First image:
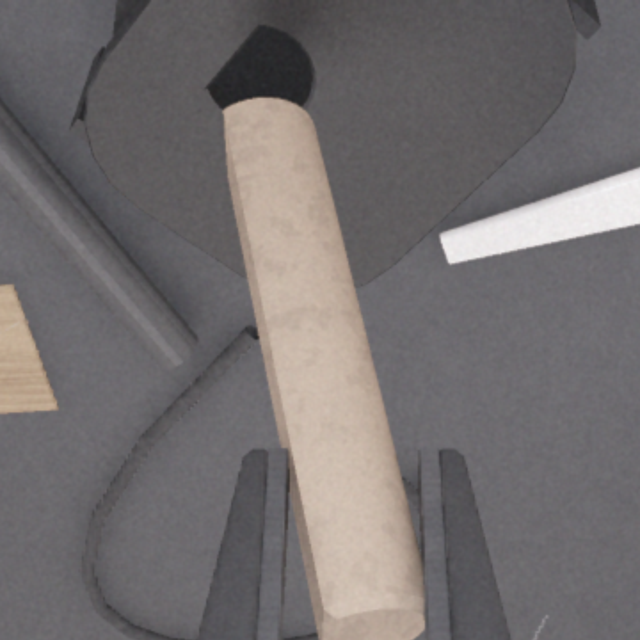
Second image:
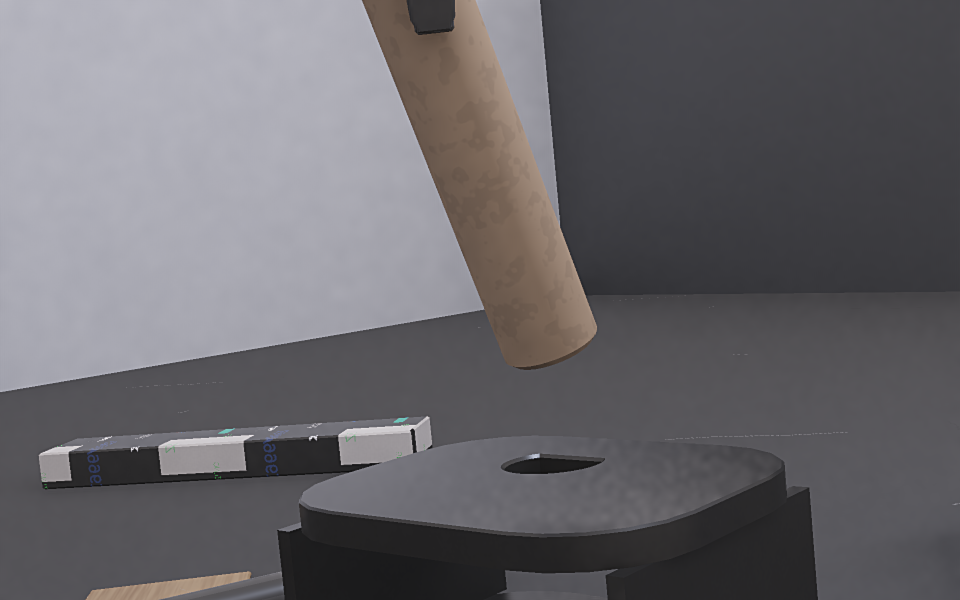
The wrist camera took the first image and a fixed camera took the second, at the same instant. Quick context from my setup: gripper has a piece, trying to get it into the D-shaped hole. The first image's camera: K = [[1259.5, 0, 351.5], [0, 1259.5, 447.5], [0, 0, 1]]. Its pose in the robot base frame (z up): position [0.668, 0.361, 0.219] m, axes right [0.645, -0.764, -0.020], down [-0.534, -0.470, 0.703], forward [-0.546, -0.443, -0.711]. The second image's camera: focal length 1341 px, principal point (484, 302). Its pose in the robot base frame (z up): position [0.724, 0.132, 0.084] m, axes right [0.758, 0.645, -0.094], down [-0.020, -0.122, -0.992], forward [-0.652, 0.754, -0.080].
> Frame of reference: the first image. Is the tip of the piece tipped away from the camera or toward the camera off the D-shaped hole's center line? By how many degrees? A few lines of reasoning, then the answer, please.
Tip at (257, 135)
50 mm back along its center line: (319, 424)
If it were straight, that would be at (225, 359)
The difference has a component of 67.4 px away from the camera
At about 6.07 px/mm, that's 67.4 / 6.07 = 11.1 mm
Its tail end leans asin(11.1 / 50) = 13° that way, so its tip points toward the camera
=> Toward, 13 degrees
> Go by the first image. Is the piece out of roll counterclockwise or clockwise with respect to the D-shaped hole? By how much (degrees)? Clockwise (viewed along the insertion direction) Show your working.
Across its tip, its midline runs from (220, 139) to (293, 130)
Matched to the D-shaped hole, that would run from (227, 121) to (285, 148)
So it's rolled about 39° counterclockwise
=> Counterclockwise, 39 degrees
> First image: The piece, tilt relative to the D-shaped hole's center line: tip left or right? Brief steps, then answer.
Tip at (257, 135)
50 mm back along its center line: (319, 424)
If it were straight, that would be at (225, 359)
The difference has a component of 105.9 px right
At about 8.21 px/mm, that's 105.9 / 8.21 = 12.9 mm
Its tail end leans asin(12.9 / 50) = 15° that way, so its tip points left
=> Left
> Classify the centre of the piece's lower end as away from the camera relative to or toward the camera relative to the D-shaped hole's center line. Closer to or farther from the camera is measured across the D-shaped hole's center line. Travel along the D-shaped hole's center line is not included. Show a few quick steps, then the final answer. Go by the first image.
The first image: tip at (257, 135), D-shaped hole at (258, 78)
The second image: tip at (553, 349), D-shaped hole at (552, 462)
Let g be the gap along the axis, d the offset away from the first image's camera, and s the offset to the right in the first image
s ≈ 1.0 mm
In the first image it looks 7.8 mm out along the axis: 0.48 g + 0.88 d = 7.8
In the second image it looks 19.1 mm out along the axis: 0.98 g + 0.03 d - 0.2 s = 19.1
Solving: g = 19.8 mm, d = -1.9 mm
=> Toward
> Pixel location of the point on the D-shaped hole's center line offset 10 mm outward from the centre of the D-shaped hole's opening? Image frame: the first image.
(253, 111)
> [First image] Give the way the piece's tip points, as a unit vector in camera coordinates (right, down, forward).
[-0.20, -0.85, 0.49]
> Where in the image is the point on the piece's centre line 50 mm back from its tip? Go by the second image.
(447, 76)
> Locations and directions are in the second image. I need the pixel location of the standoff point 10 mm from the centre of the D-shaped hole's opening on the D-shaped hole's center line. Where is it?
(547, 405)
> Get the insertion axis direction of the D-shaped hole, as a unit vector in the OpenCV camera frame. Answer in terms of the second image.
[0.09, 0.99, 0.08]
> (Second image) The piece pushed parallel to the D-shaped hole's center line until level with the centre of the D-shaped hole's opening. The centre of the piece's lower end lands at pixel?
(563, 462)
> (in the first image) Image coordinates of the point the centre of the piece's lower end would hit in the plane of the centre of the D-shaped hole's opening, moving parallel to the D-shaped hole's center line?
(266, 68)
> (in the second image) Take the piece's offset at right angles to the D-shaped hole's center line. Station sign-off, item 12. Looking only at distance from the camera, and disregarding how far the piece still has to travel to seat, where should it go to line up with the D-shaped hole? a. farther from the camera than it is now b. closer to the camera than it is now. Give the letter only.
a
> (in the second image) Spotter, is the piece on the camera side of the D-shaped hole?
Yes
